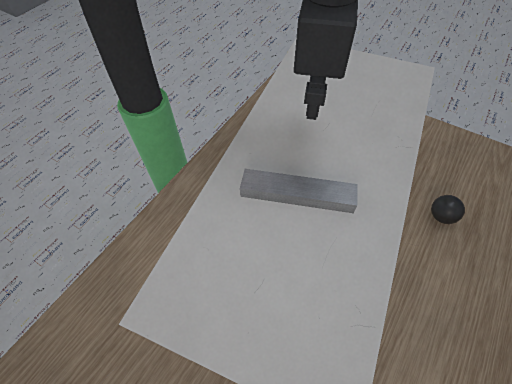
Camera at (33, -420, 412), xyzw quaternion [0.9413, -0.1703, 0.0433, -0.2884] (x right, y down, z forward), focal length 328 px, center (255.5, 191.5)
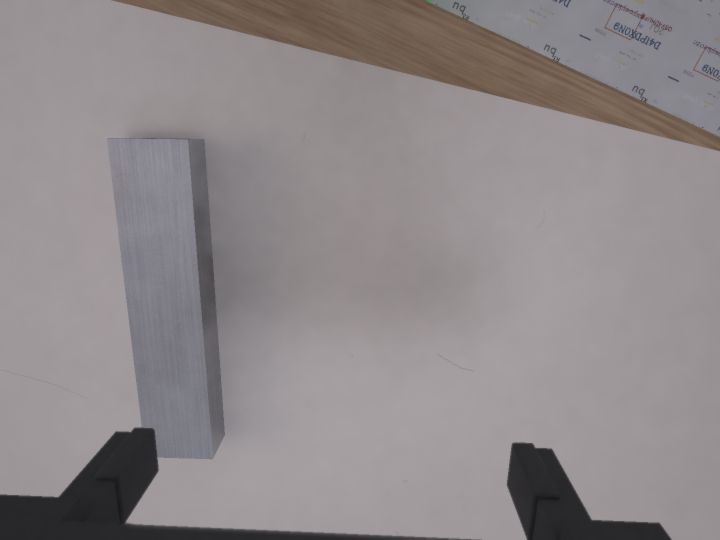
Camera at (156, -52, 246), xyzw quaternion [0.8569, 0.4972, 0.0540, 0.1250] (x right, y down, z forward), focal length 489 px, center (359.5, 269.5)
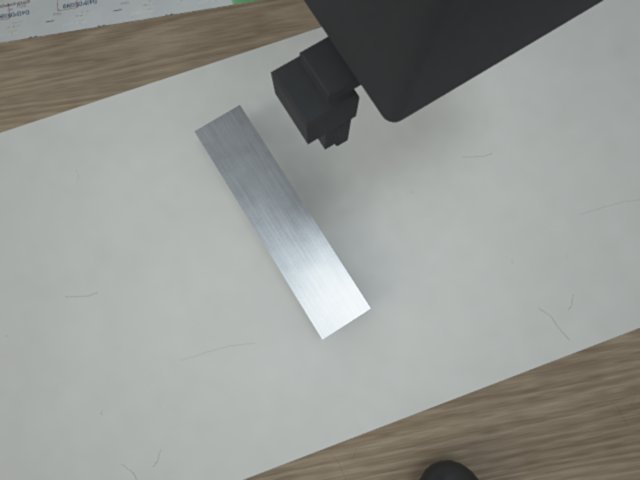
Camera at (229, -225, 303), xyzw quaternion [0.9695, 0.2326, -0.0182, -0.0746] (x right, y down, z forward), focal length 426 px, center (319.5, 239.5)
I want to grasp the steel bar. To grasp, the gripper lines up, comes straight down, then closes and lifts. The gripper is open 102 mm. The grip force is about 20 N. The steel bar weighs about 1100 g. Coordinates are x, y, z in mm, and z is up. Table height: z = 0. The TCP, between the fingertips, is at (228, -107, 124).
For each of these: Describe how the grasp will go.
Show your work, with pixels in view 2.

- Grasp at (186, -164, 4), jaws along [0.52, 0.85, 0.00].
Open fingertips: (122, 293) and (314, 299)
Their height above the table: 4 mm
Way in: clear.
The fingers overlap it by 18 mm from their tips.
Width at the pads: 36 mm
Once gripped, the pads press on it head-on.
Weight: about 1100 g
Center of mass: (173, 305), 4 mm horizontally from the middle of where it's gripped
The pads can hold that.
Answer: It's held firmly, and lifts cleanly.
